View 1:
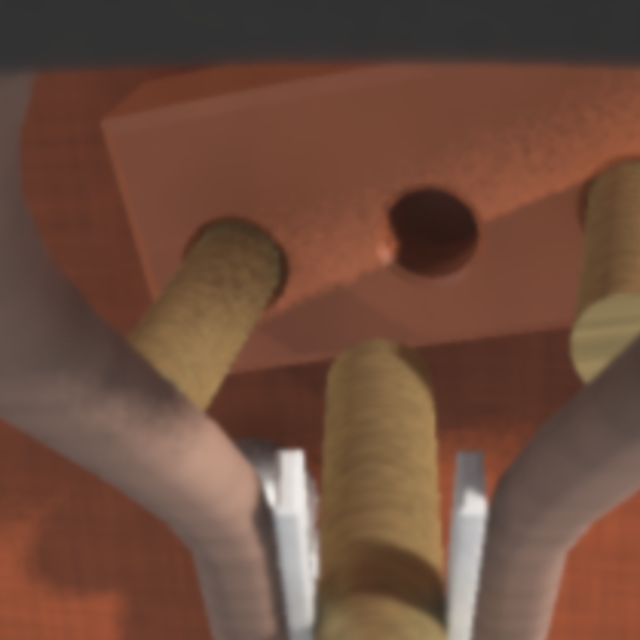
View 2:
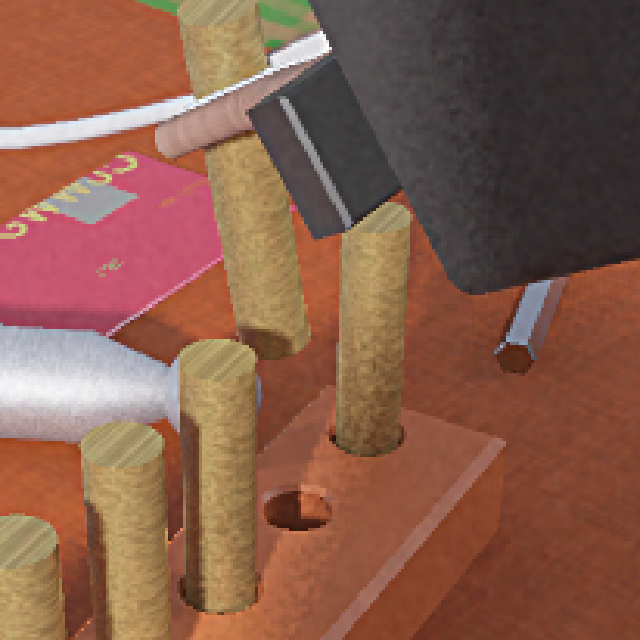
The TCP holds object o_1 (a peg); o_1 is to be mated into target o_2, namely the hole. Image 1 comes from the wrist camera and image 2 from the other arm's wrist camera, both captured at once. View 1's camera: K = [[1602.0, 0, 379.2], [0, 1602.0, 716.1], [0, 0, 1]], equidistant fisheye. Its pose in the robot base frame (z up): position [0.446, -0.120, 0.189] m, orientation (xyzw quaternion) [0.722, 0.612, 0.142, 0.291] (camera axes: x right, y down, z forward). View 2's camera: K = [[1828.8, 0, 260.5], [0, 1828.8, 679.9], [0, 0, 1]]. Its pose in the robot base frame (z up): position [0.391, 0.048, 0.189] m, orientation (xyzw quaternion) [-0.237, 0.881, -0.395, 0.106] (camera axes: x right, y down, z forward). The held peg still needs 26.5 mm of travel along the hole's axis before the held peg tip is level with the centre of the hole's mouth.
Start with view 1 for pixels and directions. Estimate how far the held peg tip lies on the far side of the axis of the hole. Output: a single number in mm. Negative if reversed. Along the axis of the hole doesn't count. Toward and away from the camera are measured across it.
6.6
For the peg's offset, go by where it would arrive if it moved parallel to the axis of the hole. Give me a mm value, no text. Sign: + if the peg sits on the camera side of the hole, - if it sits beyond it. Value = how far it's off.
-6.6
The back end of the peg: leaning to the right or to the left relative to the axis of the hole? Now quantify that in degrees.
9° right
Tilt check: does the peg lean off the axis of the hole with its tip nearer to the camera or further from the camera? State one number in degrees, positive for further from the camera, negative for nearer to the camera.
-1
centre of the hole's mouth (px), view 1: (430, 236)
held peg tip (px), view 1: (379, 385)
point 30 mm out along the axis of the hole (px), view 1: (390, 341)
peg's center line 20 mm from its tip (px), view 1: (379, 492)
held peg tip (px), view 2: (275, 339)
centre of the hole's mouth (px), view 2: (297, 506)
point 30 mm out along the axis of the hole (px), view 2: (300, 338)
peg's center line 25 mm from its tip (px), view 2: (249, 190)
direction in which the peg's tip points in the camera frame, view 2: [0.15, 0.69, 0.71]
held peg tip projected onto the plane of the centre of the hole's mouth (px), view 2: (274, 485)
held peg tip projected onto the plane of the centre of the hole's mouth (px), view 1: (415, 288)
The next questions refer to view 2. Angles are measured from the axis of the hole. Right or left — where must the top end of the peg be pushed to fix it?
It must be pushed to the right.
